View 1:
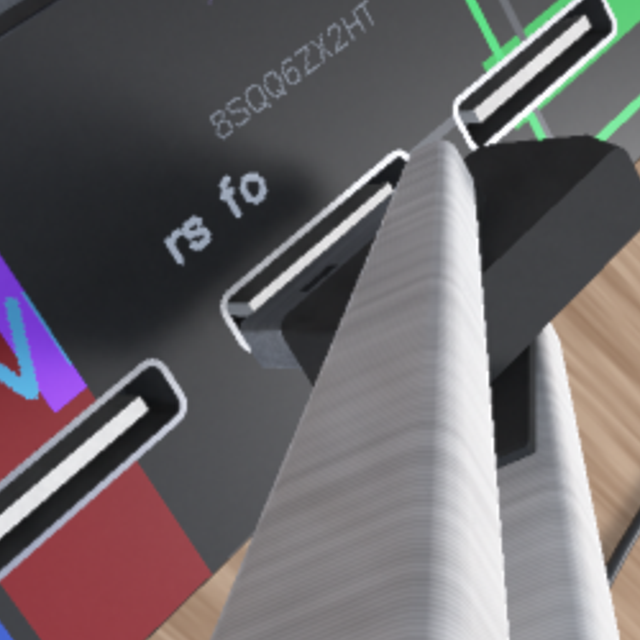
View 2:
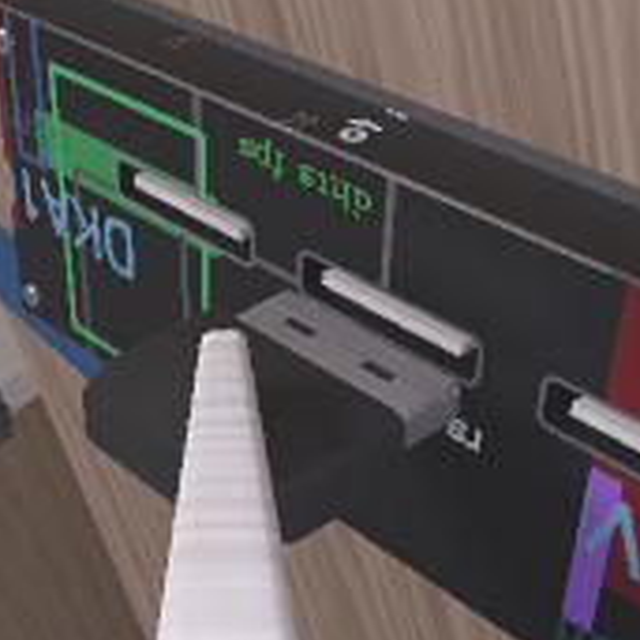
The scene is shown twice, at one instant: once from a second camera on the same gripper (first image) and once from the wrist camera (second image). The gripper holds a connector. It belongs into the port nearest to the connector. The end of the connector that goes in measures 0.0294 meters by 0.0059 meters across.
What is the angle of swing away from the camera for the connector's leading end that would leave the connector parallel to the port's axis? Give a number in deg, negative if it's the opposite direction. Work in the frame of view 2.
0
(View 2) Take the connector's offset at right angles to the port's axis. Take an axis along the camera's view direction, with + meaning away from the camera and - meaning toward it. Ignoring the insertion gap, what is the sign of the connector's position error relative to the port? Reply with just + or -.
-
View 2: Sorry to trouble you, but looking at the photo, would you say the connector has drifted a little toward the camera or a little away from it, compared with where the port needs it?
toward
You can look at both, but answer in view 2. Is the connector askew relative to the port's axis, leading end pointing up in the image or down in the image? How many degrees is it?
0°
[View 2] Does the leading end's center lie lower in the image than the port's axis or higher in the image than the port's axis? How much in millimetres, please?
Lower, 2.9 mm
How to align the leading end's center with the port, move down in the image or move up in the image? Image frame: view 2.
Up
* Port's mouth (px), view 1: [329, 247]
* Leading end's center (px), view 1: [343, 266]
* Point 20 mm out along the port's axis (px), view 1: [441, 243]
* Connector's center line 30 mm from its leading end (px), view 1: [528, 262]
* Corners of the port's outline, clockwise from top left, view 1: [221, 303], [401, 151], [425, 196], [250, 350]
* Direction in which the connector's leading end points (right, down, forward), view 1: [-0.69, 0.06, 0.72]
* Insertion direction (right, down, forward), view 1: [-0.69, 0.06, 0.72]
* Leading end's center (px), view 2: [367, 351]
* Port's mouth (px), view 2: [384, 315]
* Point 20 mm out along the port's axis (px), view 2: [269, 379]
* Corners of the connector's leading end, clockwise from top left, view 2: [284, 286], [462, 382], [457, 422], [283, 324]
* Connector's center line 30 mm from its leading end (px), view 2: [183, 454]
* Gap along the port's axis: 7.2 mm
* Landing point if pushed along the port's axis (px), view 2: [407, 328]
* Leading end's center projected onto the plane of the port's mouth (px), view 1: [305, 266]
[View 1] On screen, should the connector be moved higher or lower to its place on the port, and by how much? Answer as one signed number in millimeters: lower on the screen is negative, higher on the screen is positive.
+2.1 mm
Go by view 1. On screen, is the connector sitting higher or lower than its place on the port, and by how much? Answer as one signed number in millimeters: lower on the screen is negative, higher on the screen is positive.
-2.1 mm
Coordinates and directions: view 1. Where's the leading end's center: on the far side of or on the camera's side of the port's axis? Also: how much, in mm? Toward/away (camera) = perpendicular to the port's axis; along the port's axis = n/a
Camera's side, 3.3 mm
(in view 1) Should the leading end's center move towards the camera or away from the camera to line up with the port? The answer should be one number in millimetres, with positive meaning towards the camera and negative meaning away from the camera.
-3.3
